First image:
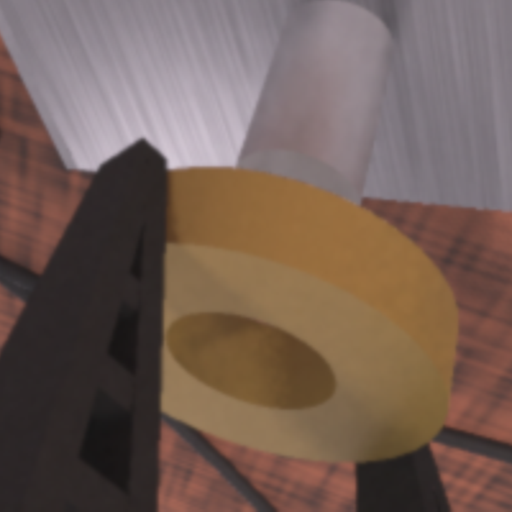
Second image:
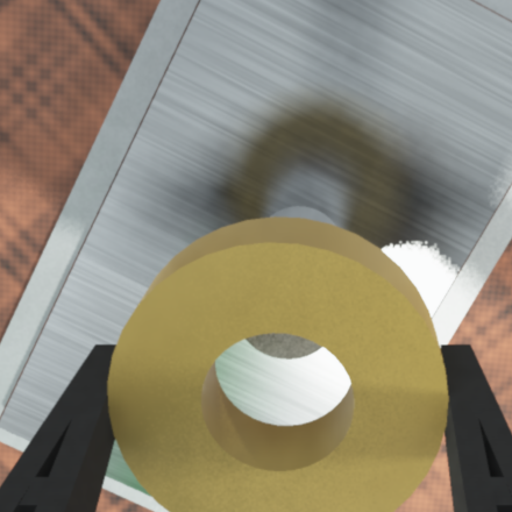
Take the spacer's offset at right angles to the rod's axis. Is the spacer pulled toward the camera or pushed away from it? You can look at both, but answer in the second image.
pushed
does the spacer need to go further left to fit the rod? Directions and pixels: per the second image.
yes
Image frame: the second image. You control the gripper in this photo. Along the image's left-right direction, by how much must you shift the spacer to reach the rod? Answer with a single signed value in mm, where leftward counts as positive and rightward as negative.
+0.9 mm
